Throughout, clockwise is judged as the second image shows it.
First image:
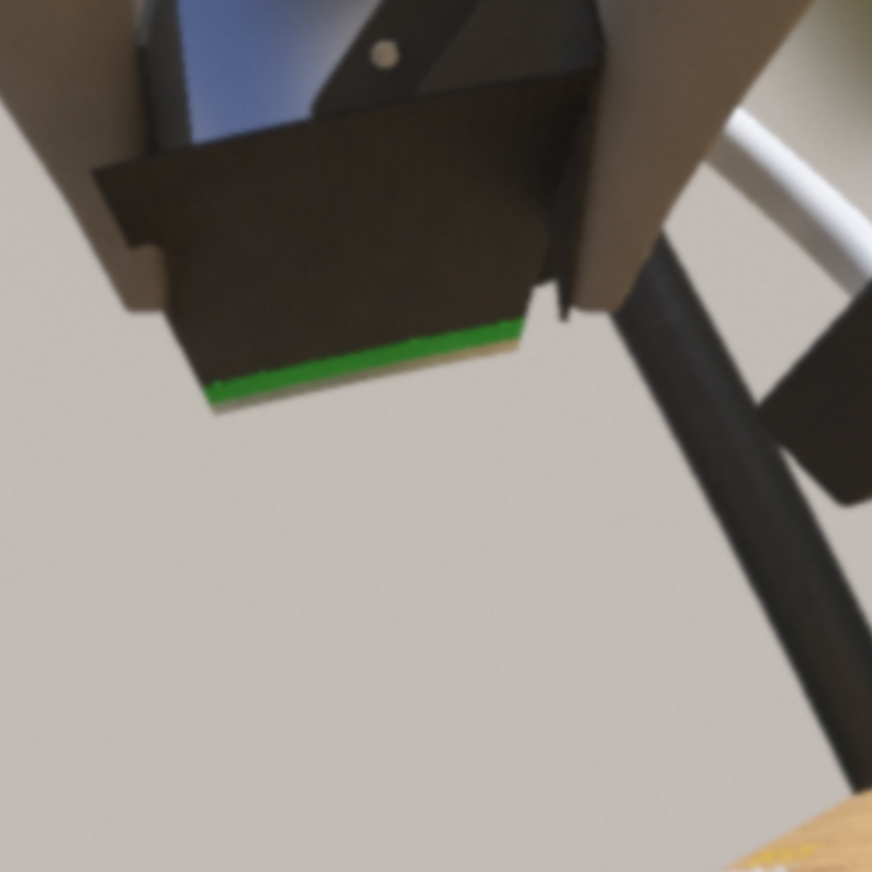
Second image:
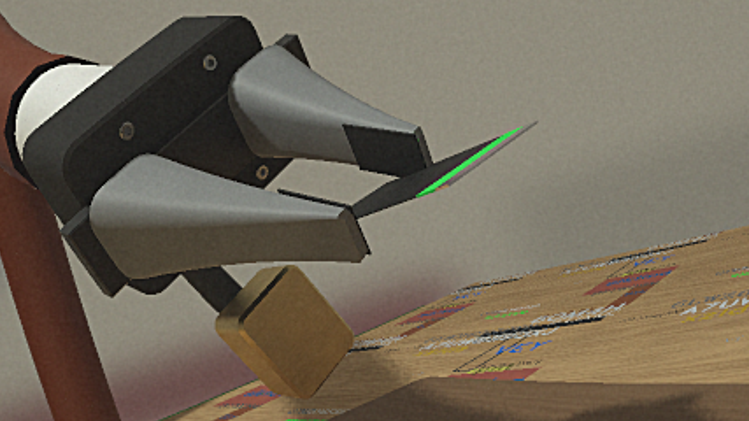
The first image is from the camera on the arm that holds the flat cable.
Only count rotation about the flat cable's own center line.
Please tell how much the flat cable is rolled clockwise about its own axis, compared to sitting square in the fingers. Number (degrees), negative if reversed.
+13

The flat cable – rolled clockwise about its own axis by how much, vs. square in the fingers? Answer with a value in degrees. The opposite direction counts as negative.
+13
